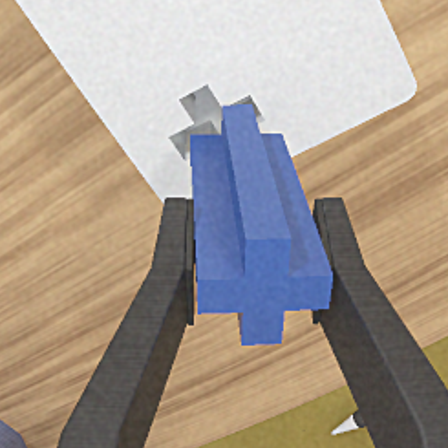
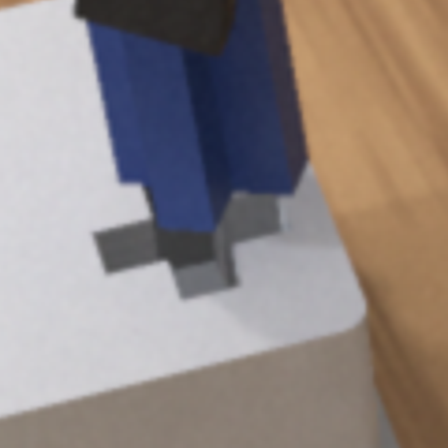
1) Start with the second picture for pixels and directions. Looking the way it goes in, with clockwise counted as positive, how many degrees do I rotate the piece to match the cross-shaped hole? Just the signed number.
-30

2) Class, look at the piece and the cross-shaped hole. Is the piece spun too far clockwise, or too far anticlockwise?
clockwise

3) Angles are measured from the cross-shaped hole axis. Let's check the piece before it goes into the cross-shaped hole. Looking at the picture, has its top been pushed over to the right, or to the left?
Left

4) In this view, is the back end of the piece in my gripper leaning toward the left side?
Yes

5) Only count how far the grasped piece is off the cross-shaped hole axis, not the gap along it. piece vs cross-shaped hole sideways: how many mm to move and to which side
4 mm, left

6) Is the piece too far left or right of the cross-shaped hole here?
right

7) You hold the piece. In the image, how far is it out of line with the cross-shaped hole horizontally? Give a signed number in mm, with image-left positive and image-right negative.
-4 mm

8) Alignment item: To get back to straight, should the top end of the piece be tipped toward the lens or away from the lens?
The top end should be tipped 4° toward the lens.

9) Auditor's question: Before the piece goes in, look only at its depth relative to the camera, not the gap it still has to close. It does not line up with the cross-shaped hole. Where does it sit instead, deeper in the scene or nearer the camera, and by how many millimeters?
Deeper in the scene, 4 mm

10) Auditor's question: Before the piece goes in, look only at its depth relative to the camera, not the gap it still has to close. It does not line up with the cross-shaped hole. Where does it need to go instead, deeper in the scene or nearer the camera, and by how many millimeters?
Nearer the camera, 4 mm
